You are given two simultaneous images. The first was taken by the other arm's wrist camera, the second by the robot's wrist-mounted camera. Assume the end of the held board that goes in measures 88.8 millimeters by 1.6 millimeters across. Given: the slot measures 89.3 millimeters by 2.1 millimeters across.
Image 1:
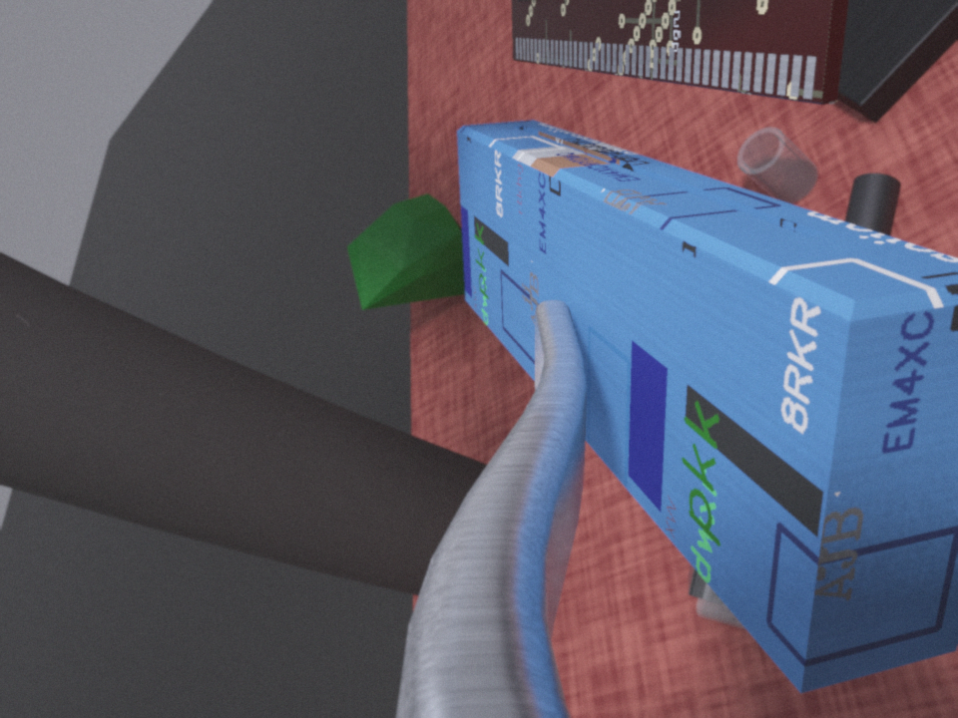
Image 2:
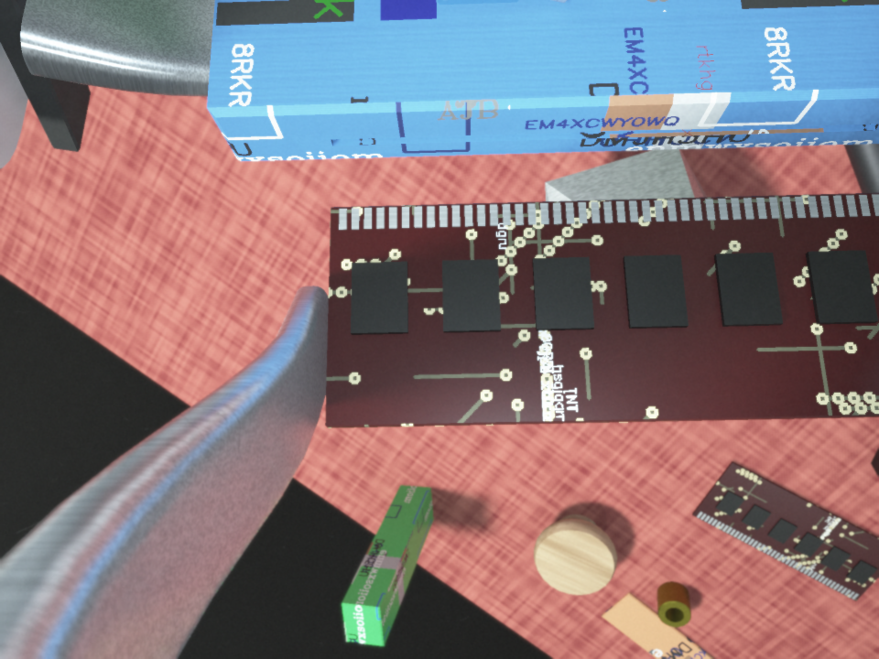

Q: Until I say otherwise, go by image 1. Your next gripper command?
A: It's lined up and straight, so slide it straight in.
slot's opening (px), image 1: (616, 162)
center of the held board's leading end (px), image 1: (618, 74)
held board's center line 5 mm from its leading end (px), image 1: (619, 35)
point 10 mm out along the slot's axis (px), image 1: (618, 88)
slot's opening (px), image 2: (603, 135)
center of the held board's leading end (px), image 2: (608, 201)
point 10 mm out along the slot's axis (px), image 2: (607, 190)
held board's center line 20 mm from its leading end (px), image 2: (618, 322)
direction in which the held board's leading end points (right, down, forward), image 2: [-0.02, -0.96, 0.28]
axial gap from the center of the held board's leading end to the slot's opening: 11.8 mm
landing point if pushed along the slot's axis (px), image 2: (603, 135)
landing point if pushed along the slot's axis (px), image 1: (616, 162)
